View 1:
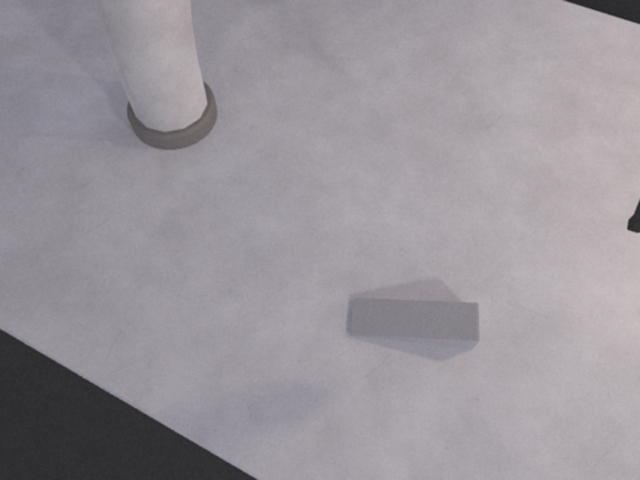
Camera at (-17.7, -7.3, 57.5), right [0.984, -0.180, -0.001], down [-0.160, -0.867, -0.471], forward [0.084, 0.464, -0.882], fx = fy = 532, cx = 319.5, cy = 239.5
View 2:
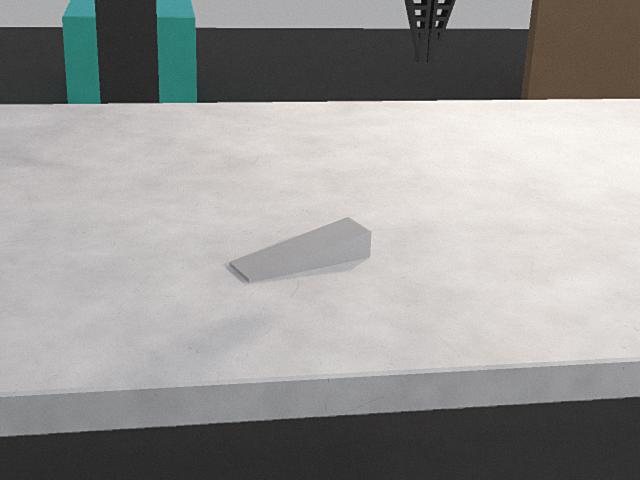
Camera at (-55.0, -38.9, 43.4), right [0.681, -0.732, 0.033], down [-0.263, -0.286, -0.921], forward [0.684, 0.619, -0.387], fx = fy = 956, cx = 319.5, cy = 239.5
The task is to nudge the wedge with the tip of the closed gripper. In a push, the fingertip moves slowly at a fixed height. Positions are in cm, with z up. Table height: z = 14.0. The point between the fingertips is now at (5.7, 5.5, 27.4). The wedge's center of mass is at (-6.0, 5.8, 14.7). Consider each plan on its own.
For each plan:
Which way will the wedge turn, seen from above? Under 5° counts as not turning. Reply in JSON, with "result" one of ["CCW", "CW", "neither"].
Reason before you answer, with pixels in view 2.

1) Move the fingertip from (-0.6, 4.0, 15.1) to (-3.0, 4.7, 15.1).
Center of mass: (316, 249)
Path: (380, 233) to (353, 238)
Looking along the push, its line passes 0.1 cm left of the center of mass.
That leaves almost no lever to turn it.
Answer: {"result": "neither"}

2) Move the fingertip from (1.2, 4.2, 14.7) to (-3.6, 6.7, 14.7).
Center of mass: (316, 249)
Path: (391, 231) to (328, 238)
Looking along the push, its line passes 2.0 cm right of the center of mass.
Pushing on the right turns it counterclockwise.
Answer: {"result": "CCW"}

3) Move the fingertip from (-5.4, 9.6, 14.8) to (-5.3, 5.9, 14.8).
Center of mass: (316, 249)
Path: (285, 233) to (320, 246)
Looking along the push, its line passes 0.7 cm left of the center of mass.
Pushing on the left turns it clockwise.
Answer: {"result": "CW"}

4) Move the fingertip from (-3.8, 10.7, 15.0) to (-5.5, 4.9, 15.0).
Center of mass: (316, 249)
Path: (291, 220) to (328, 247)
Looking along the push, its line passes 0.7 cm left of the center of mass.
Pushing on the left turns it clockwise.
Answer: {"result": "CW"}

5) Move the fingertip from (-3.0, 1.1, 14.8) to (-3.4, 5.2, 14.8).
Center of mass: (316, 249)
Path: (389, 256) to (344, 241)
Looking along the push, its line passes 2.6 cm right of the center of mass.
Pushing on the right turns it counterclockwise.
Answer: {"result": "CCW"}
